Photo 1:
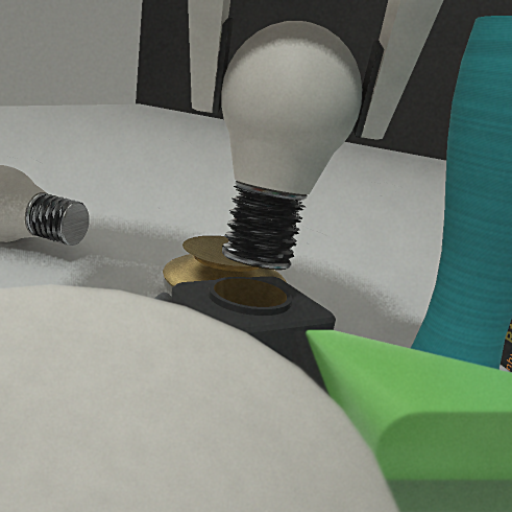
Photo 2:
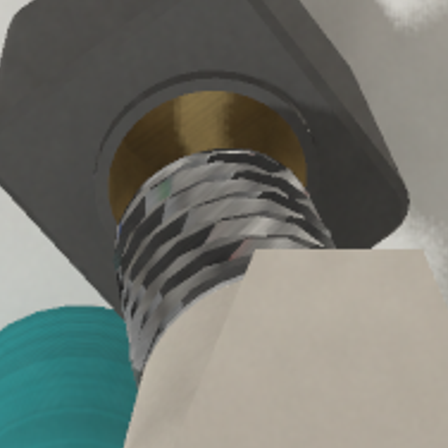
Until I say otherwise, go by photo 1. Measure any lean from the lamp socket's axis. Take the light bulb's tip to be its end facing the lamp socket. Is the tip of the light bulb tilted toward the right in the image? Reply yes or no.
no
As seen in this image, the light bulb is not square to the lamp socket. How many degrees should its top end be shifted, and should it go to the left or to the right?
3 degrees, to the left
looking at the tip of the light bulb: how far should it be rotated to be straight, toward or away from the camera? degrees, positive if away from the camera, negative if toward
+7°
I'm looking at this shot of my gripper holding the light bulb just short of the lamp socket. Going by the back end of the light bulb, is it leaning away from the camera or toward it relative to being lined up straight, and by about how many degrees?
Away from the camera, 7°
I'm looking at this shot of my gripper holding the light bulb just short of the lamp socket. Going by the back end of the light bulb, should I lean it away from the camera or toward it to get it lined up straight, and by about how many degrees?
Toward the camera, 7°
